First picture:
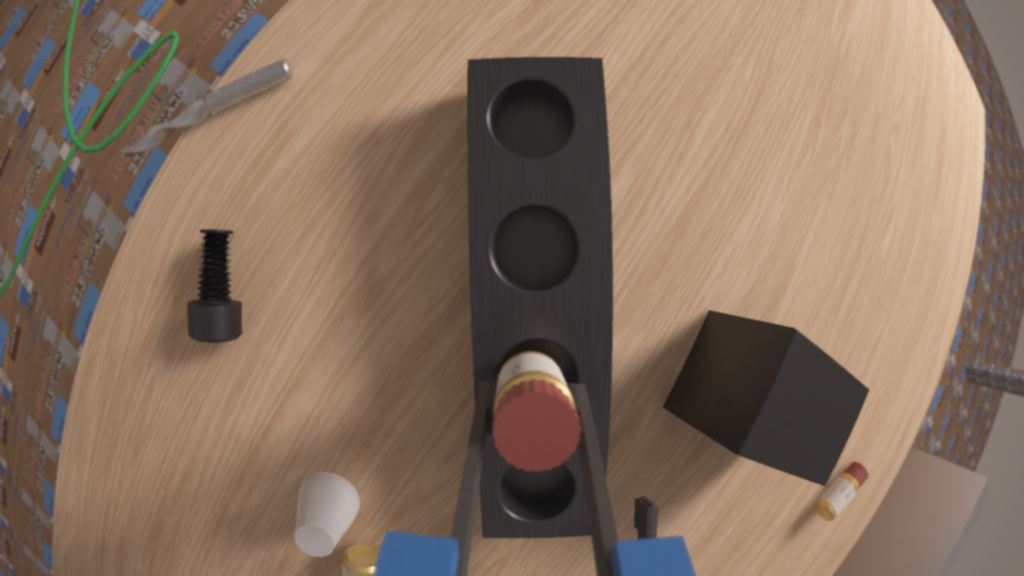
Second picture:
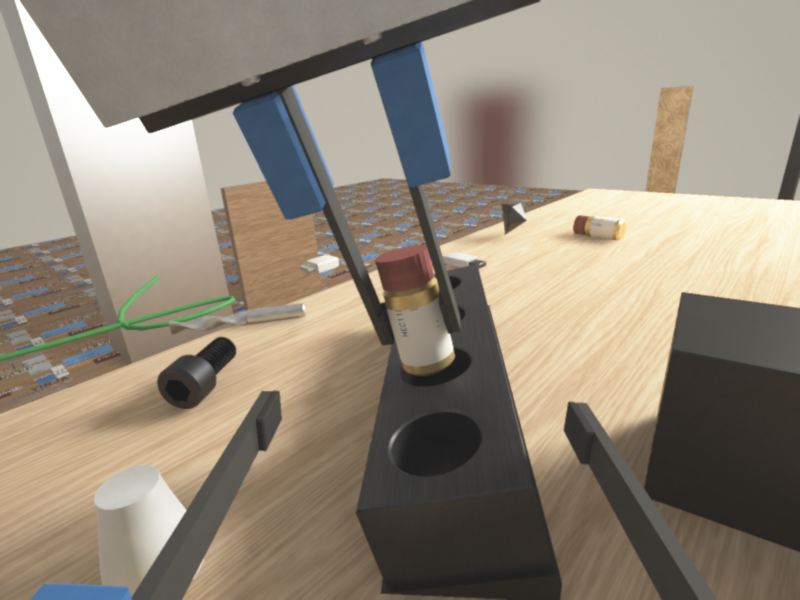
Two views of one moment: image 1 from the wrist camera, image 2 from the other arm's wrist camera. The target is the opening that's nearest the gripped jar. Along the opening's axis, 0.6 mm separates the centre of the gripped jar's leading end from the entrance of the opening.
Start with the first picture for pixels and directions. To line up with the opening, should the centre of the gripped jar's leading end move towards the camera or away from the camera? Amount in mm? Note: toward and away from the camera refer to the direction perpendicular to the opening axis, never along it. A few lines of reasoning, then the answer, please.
The first picture: leading end at (530, 381), opening at (537, 380)
The second picture: leading end at (429, 364), opening at (435, 364)
Let g be the gap along the axis, d the offset away from the first picture's camera, and s the offset to the right in the first picture
s ≈ -2.5 mm
In the first picture it looks -0.1 mm out along the axis: 0.3 g + 0.95 d + 0.03 s = -0.1
In the second picture it looks 0.8 mm out along the axis: 0.87 g - 0.5 d - 0.04 s = 0.8
Solving: g = 0.7 mm, d = -0.2 mm
Answer: away, 0.2 mm

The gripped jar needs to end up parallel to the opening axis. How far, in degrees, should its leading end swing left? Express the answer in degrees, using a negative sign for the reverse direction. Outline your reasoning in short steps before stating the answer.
Leading end at (530, 381)
30 mm back along its center line: (533, 407)
If it were straight, that would be at (531, 412)
The difference has a component of 2.3 px right
At about 3.52 px/mm, that's 2.3 / 3.52 = 0.7 mm
Its back end leans asin(0.7 / 30) = 1° that way, so its leading end points left
Answer: -1

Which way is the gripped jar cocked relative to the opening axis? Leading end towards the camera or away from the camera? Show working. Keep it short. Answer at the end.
If it were straight, the gripped jar would be seen about 18° from end-on
It's seen about 15° from end-on
Its back end leans 18 - 15 = 3° towards the camera, so its leading end points away from the camera
Answer: away
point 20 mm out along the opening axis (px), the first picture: (539, 400)
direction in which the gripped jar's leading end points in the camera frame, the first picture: [0.01, -0.04, 1.00]
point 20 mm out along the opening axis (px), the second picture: (423, 322)
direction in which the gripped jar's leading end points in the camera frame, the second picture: [0.25, 0.92, 0.30]
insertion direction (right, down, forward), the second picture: [0.27, 0.90, 0.34]
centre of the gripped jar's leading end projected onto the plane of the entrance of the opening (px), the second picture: (430, 365)
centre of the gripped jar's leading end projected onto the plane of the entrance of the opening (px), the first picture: (530, 380)
